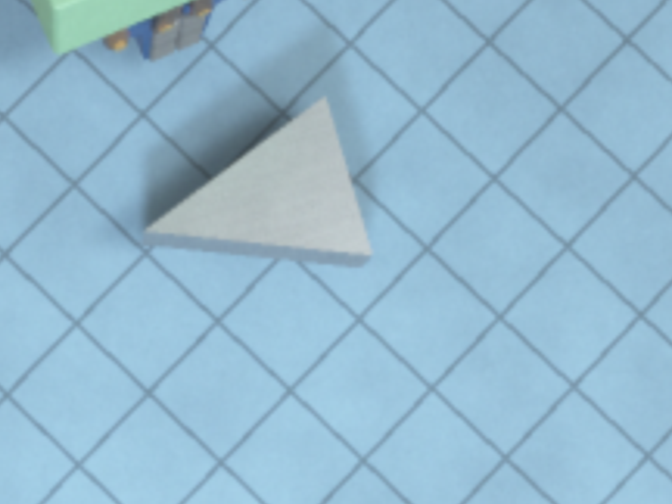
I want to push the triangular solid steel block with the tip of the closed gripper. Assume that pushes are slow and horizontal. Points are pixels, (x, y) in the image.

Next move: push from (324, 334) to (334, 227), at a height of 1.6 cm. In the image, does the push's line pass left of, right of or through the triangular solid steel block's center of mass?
Right of it

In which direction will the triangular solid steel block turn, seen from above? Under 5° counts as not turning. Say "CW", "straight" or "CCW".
CCW
